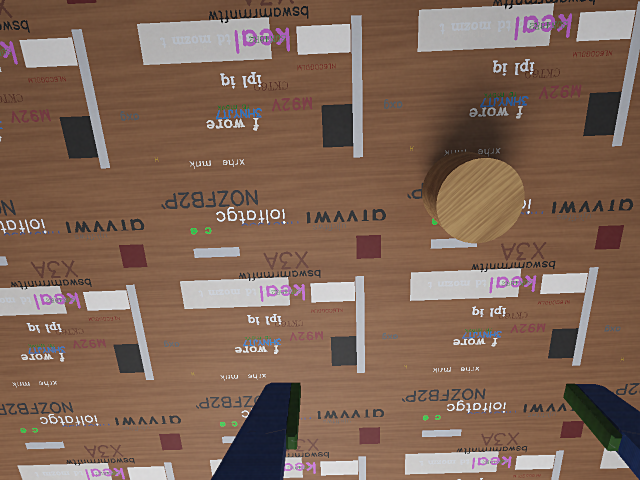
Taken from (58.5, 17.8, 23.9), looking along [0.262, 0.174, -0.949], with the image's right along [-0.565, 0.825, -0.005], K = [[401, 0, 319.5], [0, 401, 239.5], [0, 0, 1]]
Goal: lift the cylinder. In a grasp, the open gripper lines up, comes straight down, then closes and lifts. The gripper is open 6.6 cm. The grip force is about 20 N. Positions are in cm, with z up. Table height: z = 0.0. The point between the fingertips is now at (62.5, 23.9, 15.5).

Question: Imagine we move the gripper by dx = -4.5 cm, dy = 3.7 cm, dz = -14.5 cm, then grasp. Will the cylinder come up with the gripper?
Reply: Yes.
